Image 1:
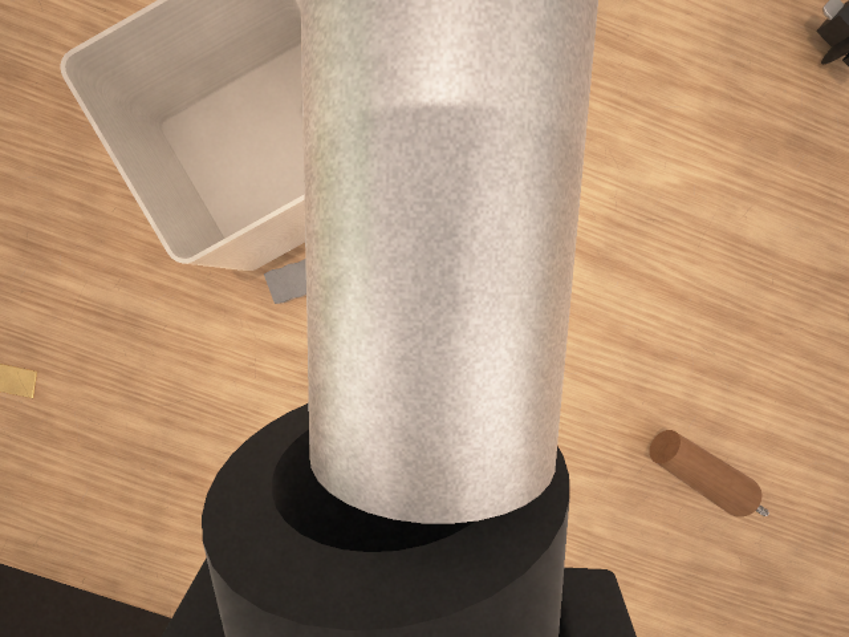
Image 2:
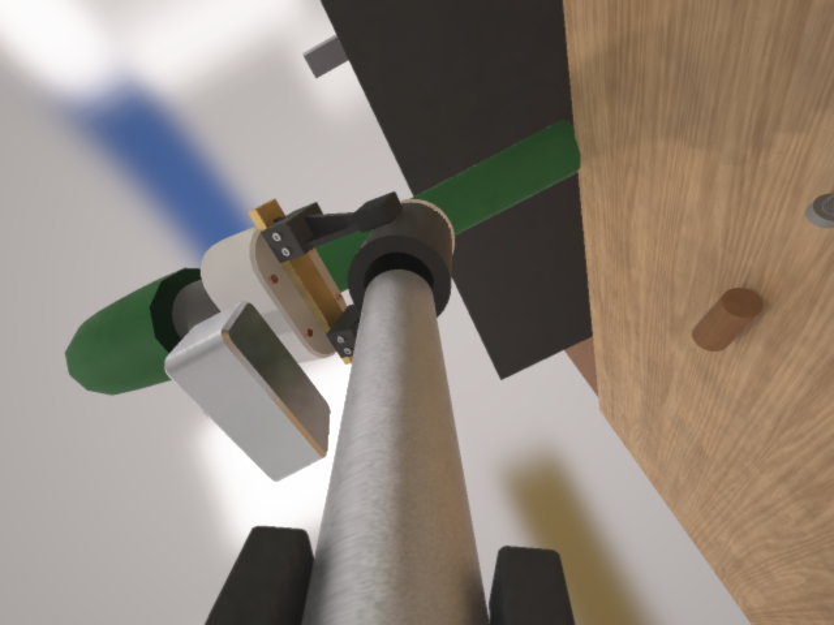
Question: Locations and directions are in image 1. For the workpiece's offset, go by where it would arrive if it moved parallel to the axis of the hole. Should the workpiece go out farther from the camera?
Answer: Yes
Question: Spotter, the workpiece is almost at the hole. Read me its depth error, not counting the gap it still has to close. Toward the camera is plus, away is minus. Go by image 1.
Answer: +2.7 mm
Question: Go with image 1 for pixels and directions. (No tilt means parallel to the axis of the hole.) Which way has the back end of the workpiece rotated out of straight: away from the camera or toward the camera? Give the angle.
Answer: Away from the camera, 6°
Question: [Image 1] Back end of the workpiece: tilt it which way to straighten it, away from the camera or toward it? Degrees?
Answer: Toward the camera, 6°
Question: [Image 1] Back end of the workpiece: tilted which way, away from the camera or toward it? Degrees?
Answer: Away from the camera, 6°
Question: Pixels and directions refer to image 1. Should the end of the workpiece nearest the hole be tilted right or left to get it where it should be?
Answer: right
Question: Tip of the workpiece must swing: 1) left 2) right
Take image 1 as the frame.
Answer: 2
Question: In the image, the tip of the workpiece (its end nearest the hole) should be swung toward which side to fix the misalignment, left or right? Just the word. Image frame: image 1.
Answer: right
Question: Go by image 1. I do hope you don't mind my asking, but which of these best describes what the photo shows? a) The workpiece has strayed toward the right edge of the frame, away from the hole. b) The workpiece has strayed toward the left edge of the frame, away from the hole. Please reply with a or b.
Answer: a
